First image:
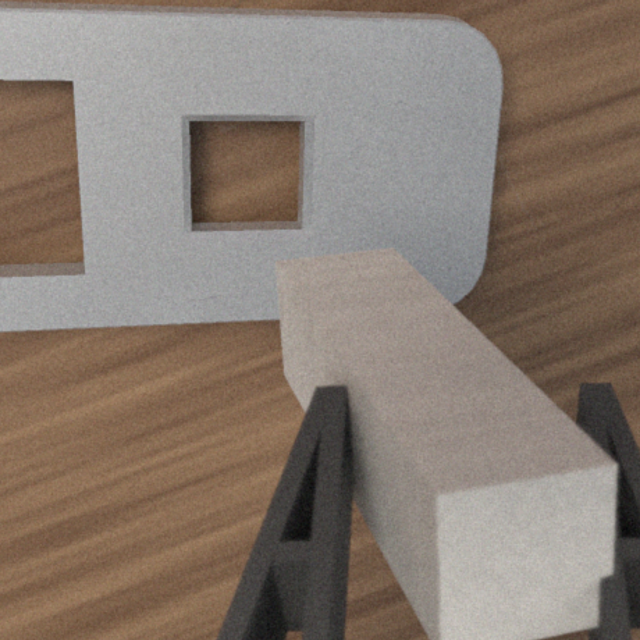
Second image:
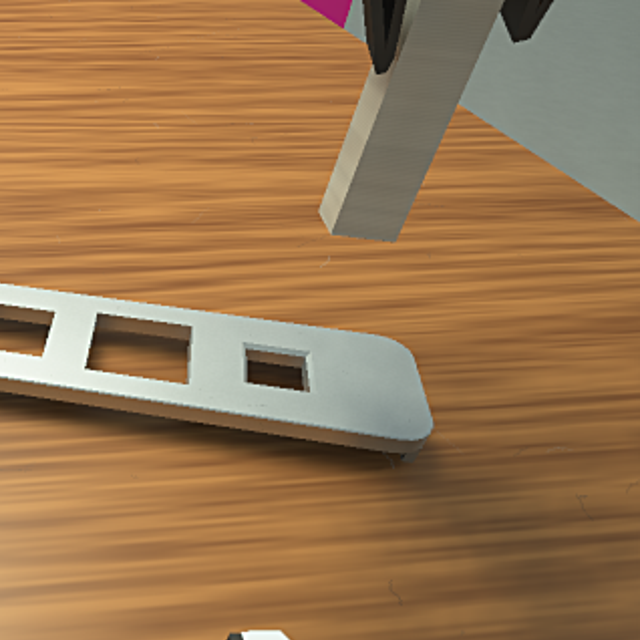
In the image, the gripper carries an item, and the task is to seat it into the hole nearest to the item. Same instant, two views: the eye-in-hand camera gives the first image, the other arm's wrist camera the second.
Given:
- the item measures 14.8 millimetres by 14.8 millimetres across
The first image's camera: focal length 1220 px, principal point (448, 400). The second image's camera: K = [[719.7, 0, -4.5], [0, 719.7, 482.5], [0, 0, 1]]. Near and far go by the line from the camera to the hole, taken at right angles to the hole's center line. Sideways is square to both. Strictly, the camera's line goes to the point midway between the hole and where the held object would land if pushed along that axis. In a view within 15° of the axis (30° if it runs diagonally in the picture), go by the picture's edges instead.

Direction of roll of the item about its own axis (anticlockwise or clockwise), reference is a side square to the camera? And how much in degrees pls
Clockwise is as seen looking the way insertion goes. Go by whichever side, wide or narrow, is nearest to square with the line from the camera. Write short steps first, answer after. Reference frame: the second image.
Across its tip, its midline runs from (324, 222) to (386, 230)
Square to the camera, that would run from (324, 219) to (387, 234)
So it's rolled about 20° anticlockwise
Answer: Anticlockwise, 20 degrees
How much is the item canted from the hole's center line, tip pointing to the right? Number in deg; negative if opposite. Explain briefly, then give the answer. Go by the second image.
Tip at (355, 226)
30 mm back along its center line: (411, 87)
If it were straight, that would be at (410, 90)
The difference has a component of 0.5 px to the right
At about 5.11 px/mm, that's 0.5 / 5.11 = 0.1 mm
Its rear end leans asin(0.1 / 30) = 0° that way
Answer: 0
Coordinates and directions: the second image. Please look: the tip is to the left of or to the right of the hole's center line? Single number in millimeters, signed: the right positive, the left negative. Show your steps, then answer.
Tip at (355, 226), hole at (278, 366)
Gap along the axis ≈ 44.6 mm
Pushed straight in, it lands at (295, 374)
Its miss has a component of 19.2 px to the right
Scale that way ≈ 3.68 px/mm
Offset = 19.2 / 3.68 = 5.2 mm
Answer: 5.2
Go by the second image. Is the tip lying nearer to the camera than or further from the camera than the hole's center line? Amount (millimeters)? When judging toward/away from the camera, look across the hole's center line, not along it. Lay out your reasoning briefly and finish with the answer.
The second image: tip at (355, 226), hole at (278, 366)
The first image: tip at (338, 311), hole at (248, 179)
Let g be the gap along the axis, d the offset away from the second image's camera, and s the offset to the right in the second image
s ≈ 5.2 mm
In the second image it looks 36.2 mm out along the axis: 0.83 g + 0.56 d - 0.01 s = 36.2
In the first image it looks 19.0 mm out along the axis: 0.33 g - 0.73 d + 0.6 s = 19.0
Solving: g = 44.7 mm, d = -1.5 mm
Answer: Nearer, 1.5 mm
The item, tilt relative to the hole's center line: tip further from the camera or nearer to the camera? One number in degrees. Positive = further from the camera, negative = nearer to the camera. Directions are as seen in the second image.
-6
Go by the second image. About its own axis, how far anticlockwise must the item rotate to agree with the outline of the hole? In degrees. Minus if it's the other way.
-4
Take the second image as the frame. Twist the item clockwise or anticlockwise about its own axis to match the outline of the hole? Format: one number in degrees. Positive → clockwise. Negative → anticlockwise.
4
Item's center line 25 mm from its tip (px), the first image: (394, 385)
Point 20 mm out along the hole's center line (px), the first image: (269, 223)
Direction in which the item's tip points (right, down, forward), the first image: [-0.31, -0.38, 0.87]
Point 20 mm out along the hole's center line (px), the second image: (300, 306)
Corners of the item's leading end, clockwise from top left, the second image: (318, 211), (379, 218), (395, 242), (330, 234)
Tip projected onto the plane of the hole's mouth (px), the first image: (279, 196)
